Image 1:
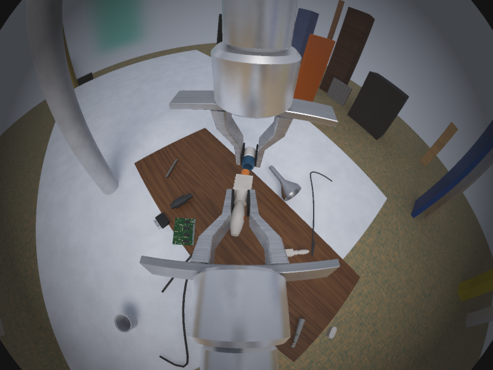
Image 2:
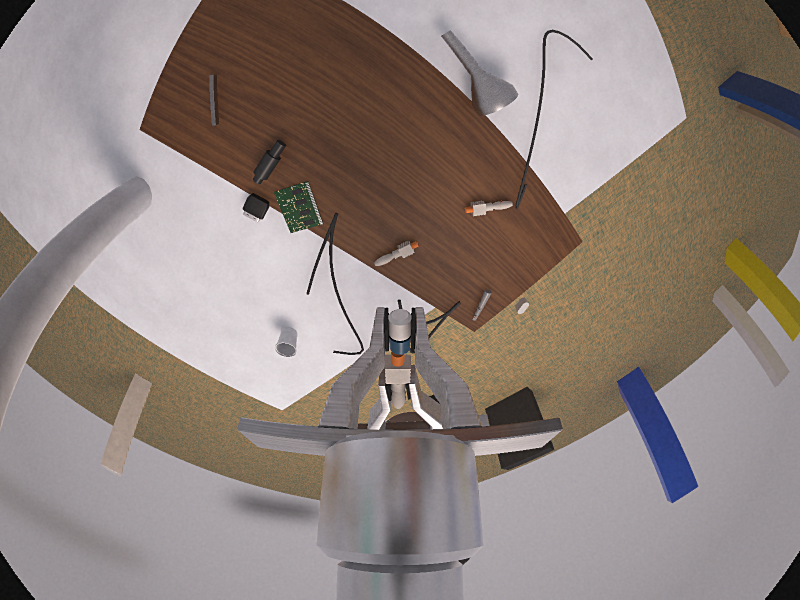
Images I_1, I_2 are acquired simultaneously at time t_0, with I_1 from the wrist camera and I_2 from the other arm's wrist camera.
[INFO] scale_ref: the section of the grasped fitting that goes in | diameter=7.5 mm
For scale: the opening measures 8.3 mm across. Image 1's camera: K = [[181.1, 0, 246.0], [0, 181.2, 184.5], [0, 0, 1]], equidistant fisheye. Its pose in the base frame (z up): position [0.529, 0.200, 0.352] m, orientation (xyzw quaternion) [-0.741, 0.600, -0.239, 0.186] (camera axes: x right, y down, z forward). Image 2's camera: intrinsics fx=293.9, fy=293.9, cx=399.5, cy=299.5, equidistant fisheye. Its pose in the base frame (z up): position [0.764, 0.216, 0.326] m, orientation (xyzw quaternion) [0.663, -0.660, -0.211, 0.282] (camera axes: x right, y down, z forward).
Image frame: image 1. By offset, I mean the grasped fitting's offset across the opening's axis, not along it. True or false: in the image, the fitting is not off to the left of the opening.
False
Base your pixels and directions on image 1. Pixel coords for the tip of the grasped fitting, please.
(245, 171)
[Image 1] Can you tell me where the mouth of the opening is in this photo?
(247, 166)
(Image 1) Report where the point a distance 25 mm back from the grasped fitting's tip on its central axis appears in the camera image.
(241, 193)
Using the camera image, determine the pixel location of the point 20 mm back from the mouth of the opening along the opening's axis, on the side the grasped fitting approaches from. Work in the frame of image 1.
(244, 183)
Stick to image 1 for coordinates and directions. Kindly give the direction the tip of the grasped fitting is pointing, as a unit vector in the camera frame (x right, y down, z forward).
[0.13, -0.80, 0.58]
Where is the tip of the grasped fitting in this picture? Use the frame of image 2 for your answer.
(397, 352)
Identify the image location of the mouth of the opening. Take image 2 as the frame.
(399, 346)
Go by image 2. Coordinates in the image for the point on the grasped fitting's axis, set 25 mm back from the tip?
(398, 377)
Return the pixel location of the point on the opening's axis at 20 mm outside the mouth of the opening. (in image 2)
(399, 367)
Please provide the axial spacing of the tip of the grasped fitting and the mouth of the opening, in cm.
0.57
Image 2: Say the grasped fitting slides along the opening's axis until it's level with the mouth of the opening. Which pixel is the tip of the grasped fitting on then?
(397, 345)
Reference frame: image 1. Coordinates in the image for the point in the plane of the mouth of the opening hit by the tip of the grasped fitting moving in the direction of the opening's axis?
(246, 166)
